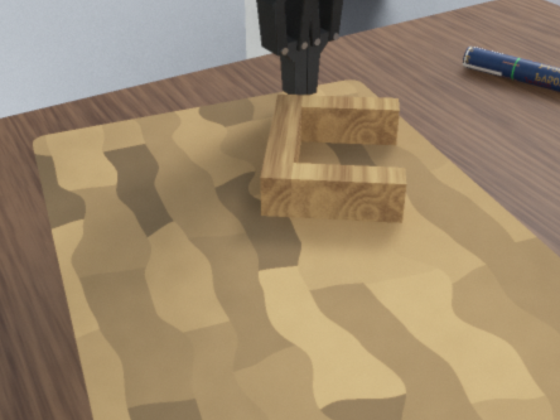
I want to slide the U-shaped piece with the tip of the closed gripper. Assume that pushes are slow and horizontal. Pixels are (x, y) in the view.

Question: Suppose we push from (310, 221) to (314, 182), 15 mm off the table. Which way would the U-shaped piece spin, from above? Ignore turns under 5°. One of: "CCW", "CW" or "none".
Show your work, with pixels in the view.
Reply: In the view, it goes mostly up.
The center of mass is at (319, 152).
The push's line passes through the center of mass.
Pushing up, through the center of mass, slides it with almost no turn.
Answer: none
